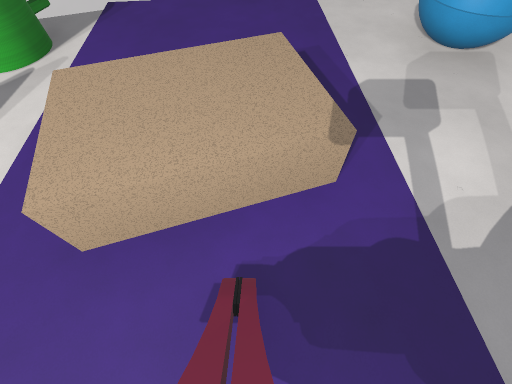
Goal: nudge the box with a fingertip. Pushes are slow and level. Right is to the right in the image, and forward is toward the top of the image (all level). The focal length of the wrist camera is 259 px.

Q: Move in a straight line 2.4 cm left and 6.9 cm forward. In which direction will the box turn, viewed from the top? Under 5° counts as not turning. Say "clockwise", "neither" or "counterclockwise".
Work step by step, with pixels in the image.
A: The push goes from (239, 283) to (206, 174).
In the image, it goes mostly up.
The center of mass is at (195, 126). Projected to the push's height, it's at (200, 144).
The push's line passes through the center of mass.
Pushing up, through the center of mass, slides it with almost no turn.
Answer: neither

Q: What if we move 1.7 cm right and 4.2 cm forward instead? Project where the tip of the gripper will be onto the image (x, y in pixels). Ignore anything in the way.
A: (270, 209)

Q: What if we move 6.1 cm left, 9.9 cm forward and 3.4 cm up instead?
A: (141, 101)

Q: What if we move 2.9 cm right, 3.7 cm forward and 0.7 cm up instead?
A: (292, 210)
